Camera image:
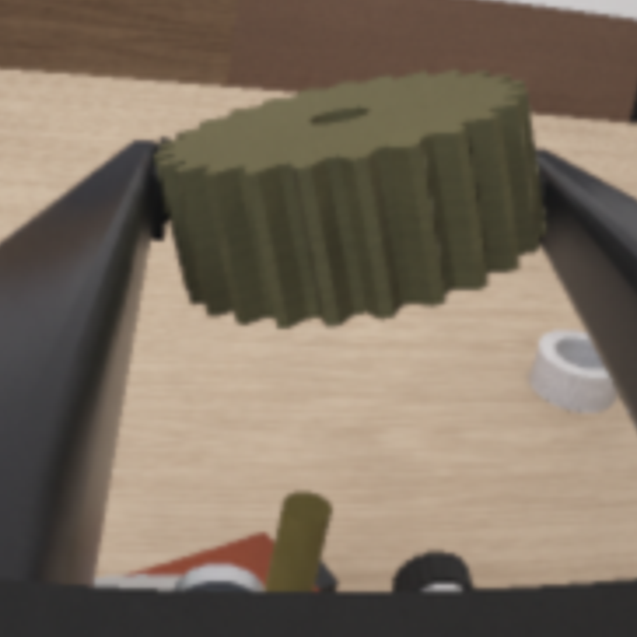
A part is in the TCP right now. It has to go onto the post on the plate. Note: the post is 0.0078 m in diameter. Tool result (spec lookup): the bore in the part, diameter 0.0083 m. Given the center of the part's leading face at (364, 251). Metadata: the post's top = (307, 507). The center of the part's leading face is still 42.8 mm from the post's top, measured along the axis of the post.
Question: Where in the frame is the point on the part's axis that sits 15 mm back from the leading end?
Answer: (345, 147)

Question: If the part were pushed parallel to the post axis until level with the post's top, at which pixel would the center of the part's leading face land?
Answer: (313, 493)

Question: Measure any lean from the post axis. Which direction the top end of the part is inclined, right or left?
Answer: It is inclined to the left.

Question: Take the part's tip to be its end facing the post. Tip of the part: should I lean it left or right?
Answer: Left.

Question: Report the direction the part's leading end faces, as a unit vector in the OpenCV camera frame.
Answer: [0.21, 0.96, 0.20]

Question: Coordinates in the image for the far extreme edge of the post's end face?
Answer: (310, 492)

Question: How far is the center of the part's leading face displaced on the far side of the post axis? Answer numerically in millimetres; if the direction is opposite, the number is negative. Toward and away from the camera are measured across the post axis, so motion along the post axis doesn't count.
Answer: 3.8

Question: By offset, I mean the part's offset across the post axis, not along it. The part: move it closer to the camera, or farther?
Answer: Closer

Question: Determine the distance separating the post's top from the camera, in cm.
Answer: 16.4 cm

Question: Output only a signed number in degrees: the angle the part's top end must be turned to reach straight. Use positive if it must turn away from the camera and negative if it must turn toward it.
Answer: -4

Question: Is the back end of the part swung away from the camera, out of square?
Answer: Yes

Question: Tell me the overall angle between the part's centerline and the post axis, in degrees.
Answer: 20°
